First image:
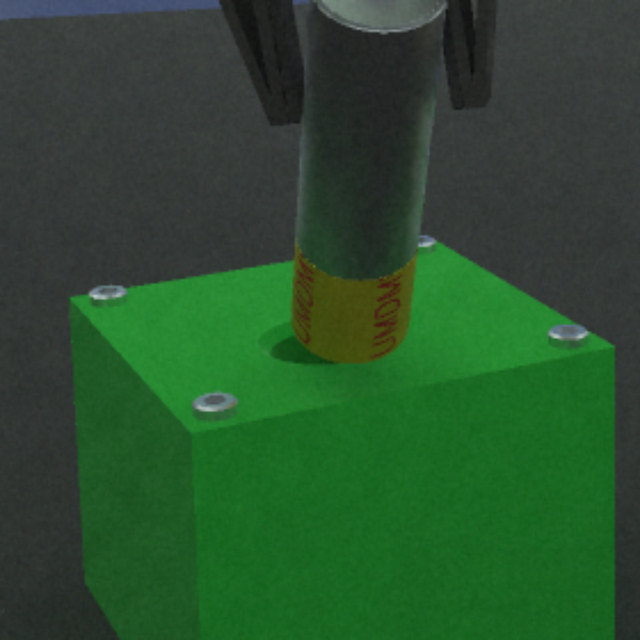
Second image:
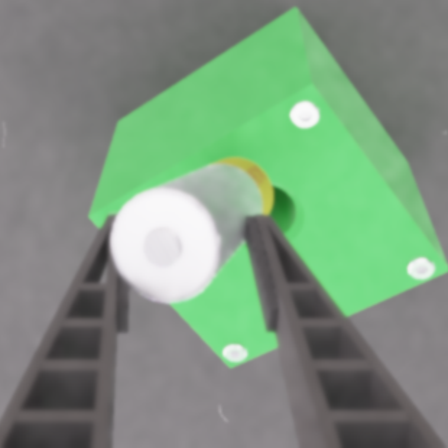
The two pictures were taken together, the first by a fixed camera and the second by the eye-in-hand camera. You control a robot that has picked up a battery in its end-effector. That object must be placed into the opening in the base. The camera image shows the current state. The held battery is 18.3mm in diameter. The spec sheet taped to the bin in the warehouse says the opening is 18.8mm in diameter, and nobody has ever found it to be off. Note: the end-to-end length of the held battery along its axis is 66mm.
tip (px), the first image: [350, 319]
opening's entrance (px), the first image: [328, 339]
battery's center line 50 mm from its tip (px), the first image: [371, 73]
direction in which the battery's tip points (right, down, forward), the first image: [-0.10, 0.78, 0.62]
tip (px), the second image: [236, 194]
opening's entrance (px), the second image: [261, 216]
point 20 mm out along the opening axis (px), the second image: [263, 267]
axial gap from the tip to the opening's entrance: 8.1 mm
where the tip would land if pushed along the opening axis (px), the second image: [236, 176]
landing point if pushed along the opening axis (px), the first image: [351, 369]

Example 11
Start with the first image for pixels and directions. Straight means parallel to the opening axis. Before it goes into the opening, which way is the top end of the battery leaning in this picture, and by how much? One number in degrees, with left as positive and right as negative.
-4°

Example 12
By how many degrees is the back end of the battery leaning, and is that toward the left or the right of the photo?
4°, toward the right.

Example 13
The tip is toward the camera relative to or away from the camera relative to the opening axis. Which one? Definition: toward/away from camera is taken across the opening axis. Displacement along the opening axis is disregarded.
toward

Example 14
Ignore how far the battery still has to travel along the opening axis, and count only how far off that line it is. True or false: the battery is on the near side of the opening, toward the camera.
True

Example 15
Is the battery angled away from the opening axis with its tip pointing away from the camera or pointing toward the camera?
away

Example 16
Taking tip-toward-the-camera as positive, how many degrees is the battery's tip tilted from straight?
-29 degrees
